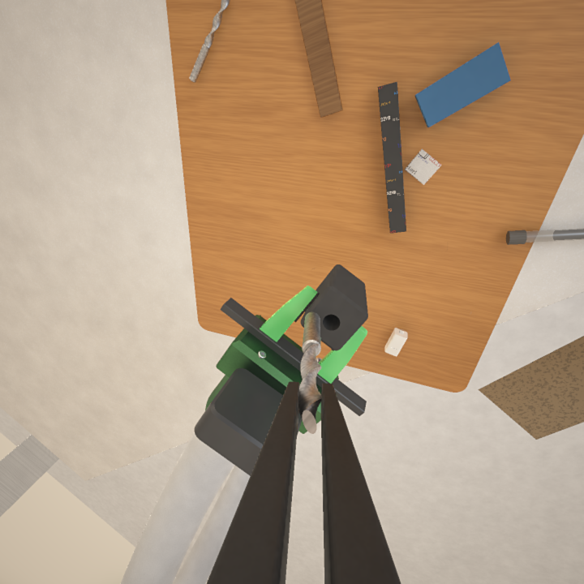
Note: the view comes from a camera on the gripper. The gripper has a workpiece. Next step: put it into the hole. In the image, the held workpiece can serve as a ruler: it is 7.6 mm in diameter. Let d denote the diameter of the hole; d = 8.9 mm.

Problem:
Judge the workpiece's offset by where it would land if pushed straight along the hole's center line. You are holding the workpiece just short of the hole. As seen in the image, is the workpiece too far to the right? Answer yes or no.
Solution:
No
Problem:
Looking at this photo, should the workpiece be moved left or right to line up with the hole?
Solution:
It should be moved right.
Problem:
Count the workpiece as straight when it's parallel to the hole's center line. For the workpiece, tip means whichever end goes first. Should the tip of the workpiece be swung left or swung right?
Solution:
It should be swung right.
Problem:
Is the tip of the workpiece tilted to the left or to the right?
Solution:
The tip is tilted to the left.
